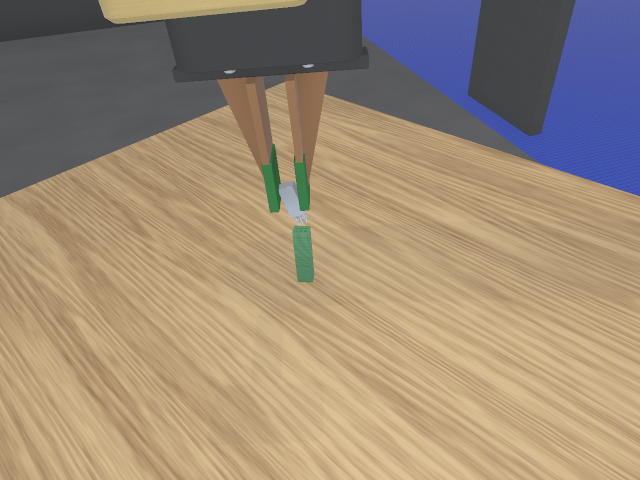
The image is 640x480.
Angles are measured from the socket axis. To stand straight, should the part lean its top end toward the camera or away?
toward
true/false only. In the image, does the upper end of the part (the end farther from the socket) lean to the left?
true
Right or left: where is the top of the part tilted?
left
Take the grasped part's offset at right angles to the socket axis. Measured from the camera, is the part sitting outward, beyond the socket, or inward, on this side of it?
Inward
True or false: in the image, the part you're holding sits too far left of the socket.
False
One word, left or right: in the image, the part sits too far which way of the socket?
right
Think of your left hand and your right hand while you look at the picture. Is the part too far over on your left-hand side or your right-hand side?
It's too far over on the right-hand side.
